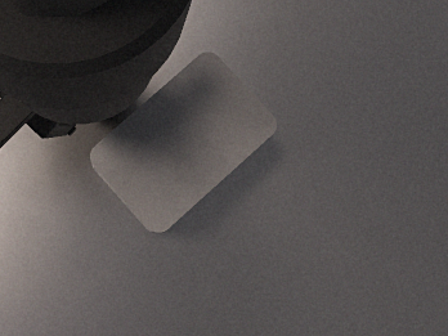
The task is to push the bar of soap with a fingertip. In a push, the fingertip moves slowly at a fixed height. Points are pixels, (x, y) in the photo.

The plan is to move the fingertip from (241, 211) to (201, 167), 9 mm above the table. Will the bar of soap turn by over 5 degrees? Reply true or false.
false
